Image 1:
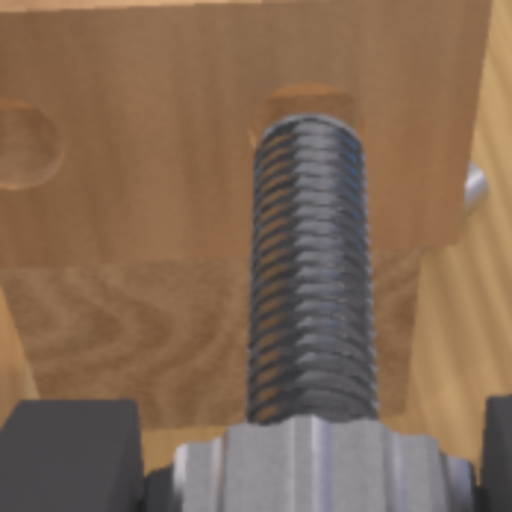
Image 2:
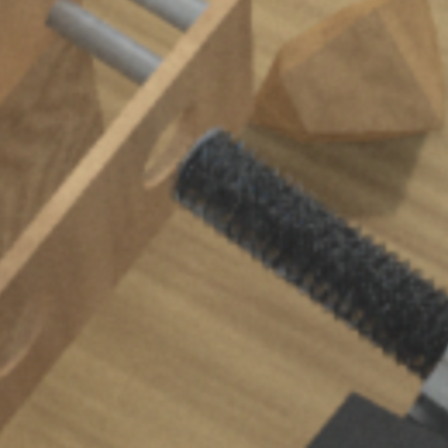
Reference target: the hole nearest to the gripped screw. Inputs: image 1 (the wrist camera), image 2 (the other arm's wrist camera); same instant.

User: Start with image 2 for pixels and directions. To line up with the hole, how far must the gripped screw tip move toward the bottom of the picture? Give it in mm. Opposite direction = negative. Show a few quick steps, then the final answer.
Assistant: Tip at [194, 161], hole at [171, 147]
Gap along the axis ≈ 3.7 mm
Pushed straight in, it lands at [171, 147]
Its miss has a component of 0.1 px toward the top of the picture
Scale that way ≈ 7.73 px/mm
Offset = 0.1 / 7.73 = 0.0 mm
So: 0.0
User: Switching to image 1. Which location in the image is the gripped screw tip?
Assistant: [309, 153]
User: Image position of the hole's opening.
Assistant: [307, 130]
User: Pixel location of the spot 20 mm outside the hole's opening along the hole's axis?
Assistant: [319, 266]
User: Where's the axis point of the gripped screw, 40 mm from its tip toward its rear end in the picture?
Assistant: [312, 482]
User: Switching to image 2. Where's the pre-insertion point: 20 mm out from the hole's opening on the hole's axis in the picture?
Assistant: [298, 227]
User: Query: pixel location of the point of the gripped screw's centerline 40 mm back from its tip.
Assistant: [443, 342]
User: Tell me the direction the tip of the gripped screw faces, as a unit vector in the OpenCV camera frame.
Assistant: [-0.78, -0.58, 0.22]
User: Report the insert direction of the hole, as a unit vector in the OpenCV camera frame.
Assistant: [-0.82, -0.53, 0.23]
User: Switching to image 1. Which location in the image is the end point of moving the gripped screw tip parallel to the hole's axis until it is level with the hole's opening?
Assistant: [307, 130]
